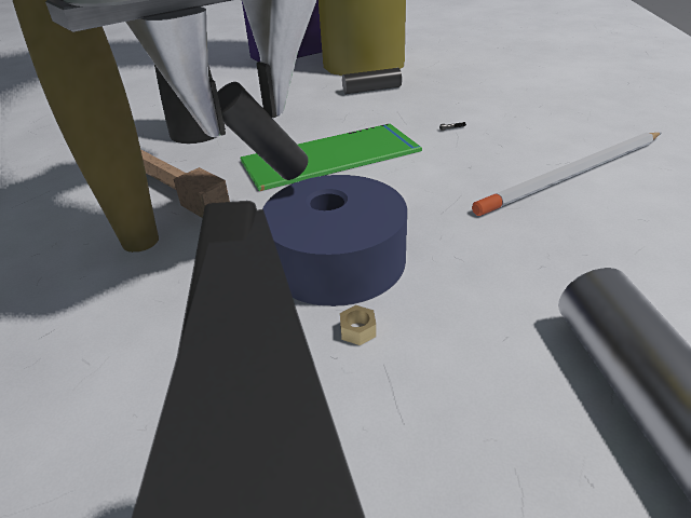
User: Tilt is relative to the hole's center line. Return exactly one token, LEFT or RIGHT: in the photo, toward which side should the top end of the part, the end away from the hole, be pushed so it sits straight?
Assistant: RIGHT

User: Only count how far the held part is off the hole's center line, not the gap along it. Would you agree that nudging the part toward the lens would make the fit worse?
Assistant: No

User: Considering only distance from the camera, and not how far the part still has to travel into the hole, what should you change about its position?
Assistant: Move it closer to the camera

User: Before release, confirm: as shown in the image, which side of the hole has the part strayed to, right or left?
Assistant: Left

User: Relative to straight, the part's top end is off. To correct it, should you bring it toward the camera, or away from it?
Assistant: away

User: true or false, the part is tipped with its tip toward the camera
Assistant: false

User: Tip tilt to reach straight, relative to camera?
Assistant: 20° toward the camera.
